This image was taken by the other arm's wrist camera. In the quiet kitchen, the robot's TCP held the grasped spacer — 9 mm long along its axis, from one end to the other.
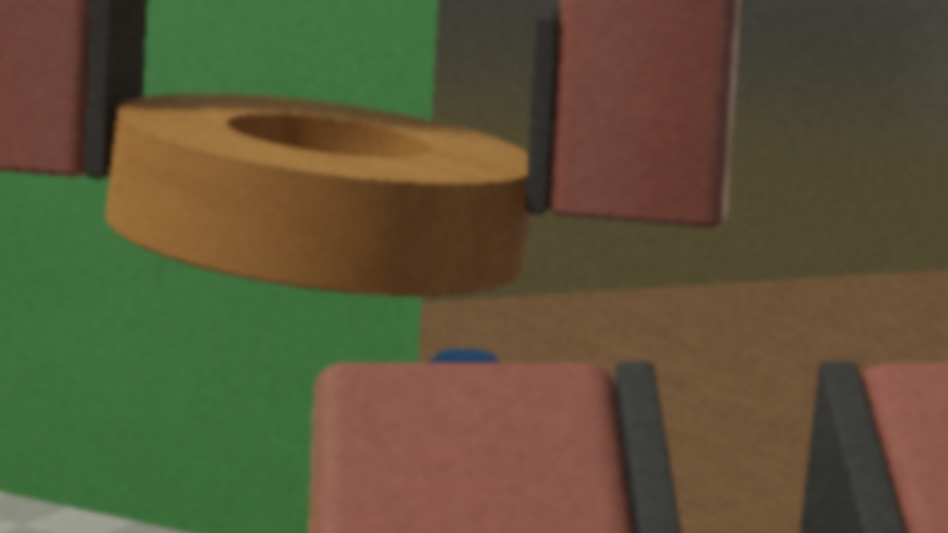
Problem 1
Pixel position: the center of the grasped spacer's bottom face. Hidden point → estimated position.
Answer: (314, 241)
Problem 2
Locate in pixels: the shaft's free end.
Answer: (466, 354)
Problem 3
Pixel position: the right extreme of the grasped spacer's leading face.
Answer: (522, 269)
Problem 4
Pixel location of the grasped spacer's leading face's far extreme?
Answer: (324, 200)
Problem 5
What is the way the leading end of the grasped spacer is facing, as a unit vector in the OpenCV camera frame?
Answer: [-0.13, 0.98, 0.12]
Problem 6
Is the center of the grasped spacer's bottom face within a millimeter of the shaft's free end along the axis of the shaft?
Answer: no
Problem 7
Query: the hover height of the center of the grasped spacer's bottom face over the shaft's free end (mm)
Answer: 12 mm
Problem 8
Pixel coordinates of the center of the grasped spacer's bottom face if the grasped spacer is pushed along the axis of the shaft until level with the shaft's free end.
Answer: (307, 389)
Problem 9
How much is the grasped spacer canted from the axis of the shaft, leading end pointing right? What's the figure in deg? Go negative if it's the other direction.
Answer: -5
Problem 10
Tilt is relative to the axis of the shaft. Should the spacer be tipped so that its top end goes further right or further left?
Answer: left
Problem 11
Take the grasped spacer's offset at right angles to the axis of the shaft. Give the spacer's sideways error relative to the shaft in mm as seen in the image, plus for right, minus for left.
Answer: -13 mm
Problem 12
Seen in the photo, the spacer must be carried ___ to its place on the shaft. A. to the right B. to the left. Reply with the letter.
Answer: A
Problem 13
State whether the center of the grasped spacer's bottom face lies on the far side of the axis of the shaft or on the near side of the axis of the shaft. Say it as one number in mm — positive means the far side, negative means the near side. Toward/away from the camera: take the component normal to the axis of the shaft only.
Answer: -17
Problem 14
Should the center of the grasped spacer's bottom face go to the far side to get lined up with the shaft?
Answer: yes
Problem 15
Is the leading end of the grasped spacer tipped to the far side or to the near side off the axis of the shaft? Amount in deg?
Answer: far side, 3 degrees
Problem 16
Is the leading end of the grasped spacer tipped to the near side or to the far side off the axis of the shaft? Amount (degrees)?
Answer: far side, 3 degrees
